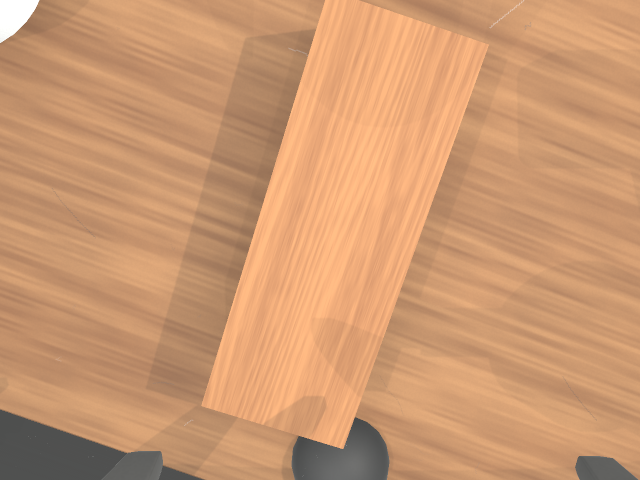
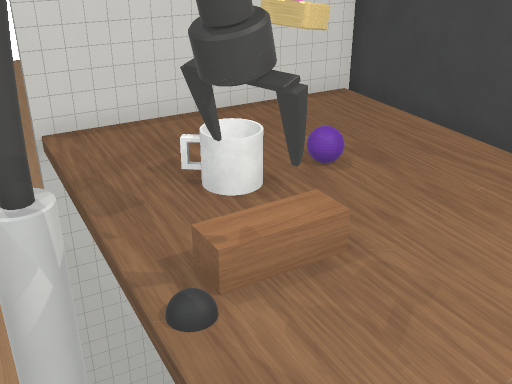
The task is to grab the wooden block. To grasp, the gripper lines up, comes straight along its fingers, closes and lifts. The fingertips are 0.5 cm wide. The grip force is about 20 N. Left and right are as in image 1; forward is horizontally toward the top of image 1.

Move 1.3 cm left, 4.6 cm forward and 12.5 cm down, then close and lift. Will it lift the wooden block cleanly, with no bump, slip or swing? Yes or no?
Yes

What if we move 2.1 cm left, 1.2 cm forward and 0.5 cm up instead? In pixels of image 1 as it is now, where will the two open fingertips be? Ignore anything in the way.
(47, 418) and (487, 423)

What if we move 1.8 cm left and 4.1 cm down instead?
(144, 376) and (447, 380)

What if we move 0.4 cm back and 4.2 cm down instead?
(206, 387) and (507, 390)

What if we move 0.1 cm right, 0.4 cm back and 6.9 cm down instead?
(228, 353) and (483, 356)

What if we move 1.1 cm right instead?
(212, 457) and (627, 462)

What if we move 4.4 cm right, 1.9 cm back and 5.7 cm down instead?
(351, 411) and (623, 414)
